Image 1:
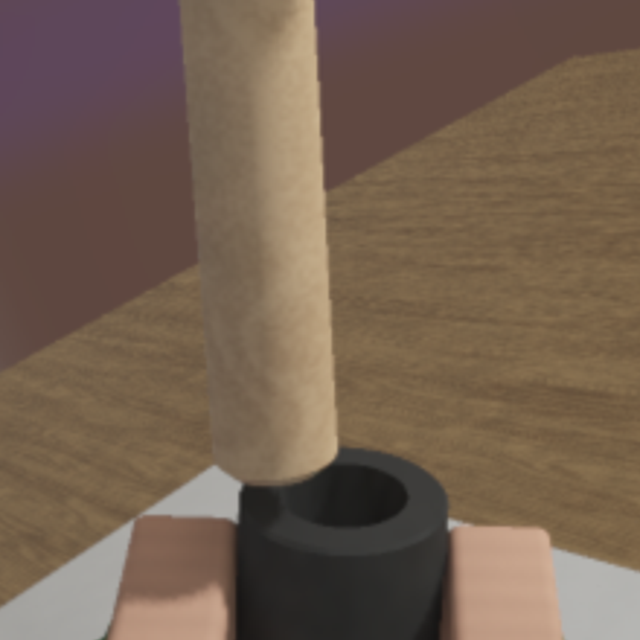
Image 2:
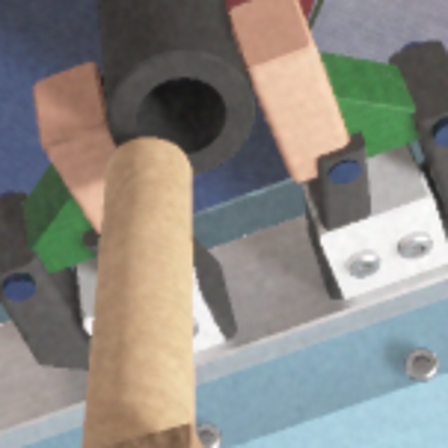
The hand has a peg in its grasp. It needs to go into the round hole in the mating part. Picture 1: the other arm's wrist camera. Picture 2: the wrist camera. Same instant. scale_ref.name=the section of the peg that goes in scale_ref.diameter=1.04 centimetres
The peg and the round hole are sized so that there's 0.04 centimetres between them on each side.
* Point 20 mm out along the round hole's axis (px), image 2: x=199, y=210
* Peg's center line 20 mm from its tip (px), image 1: x=261, y=235
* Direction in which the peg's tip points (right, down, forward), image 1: [0.04, 0.98, 0.21]
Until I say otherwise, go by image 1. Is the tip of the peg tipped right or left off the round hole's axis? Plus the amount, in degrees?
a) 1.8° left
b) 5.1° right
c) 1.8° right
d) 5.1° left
b
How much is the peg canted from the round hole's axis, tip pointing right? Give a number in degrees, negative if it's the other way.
+5.1
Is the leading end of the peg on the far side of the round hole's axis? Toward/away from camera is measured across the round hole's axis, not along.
No
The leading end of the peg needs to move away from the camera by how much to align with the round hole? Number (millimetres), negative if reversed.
+2.7
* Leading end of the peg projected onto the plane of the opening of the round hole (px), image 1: x=275, y=508
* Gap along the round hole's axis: 4.2 mm
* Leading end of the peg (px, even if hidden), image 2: x=148, y=169
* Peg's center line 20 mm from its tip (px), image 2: x=144, y=269
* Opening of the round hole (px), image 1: x=344, y=494
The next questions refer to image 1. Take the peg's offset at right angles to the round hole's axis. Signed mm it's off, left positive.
5.9 mm
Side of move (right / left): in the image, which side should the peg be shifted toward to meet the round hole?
Right
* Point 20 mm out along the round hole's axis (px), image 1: x=353, y=278
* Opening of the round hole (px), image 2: x=181, y=116
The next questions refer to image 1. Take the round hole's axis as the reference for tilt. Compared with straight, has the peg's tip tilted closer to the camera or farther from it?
Closer to the camera.
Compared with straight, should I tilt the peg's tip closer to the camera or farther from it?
Farther from the camera.
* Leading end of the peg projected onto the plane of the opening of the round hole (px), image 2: x=146, y=150
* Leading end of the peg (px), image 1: x=276, y=463
